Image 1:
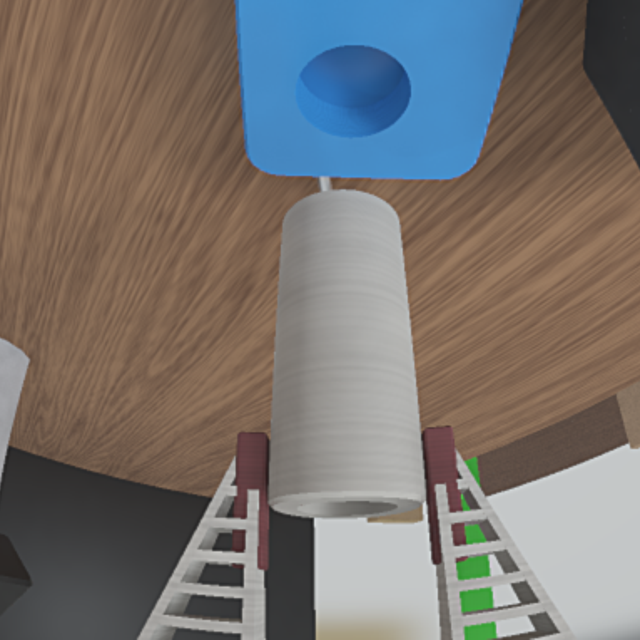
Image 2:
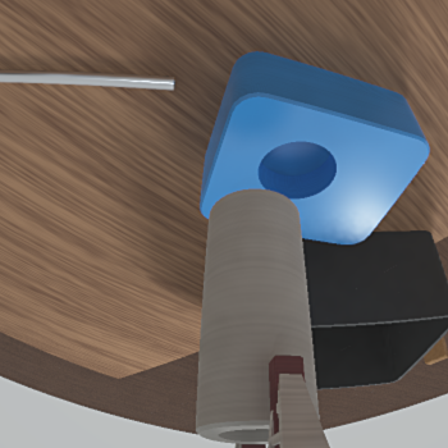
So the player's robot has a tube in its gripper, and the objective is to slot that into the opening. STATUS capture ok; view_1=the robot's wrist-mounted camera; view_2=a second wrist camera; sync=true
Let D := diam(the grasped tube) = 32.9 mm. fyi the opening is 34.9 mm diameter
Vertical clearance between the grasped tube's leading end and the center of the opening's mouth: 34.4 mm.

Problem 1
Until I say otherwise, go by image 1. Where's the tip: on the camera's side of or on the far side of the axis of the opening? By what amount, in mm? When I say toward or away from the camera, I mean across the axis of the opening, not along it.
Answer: 21 mm to the far side
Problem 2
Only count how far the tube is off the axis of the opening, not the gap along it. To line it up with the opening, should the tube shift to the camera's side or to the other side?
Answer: the camera's side
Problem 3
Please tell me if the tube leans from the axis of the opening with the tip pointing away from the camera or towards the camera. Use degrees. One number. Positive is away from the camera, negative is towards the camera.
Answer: -0.3
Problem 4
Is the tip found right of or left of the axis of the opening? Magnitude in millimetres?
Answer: 5 mm left
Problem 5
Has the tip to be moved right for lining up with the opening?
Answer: Yes
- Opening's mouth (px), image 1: [353, 94]
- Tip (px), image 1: [341, 229]
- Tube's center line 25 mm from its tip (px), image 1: [342, 306]
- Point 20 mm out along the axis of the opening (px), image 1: [355, 138]
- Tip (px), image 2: [254, 220]
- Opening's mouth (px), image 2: [297, 172]
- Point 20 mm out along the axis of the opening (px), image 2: [301, 206]
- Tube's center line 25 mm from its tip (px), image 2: [255, 279]
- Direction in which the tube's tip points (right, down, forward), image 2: [-0.03, -0.67, 0.74]
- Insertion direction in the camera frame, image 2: [-0.04, -0.67, 0.74]
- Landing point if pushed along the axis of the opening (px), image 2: [253, 156]
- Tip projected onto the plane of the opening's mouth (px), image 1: [339, 146]
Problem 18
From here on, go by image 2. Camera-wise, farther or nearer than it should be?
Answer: Nearer
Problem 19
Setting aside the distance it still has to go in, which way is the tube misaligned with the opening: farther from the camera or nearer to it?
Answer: Nearer
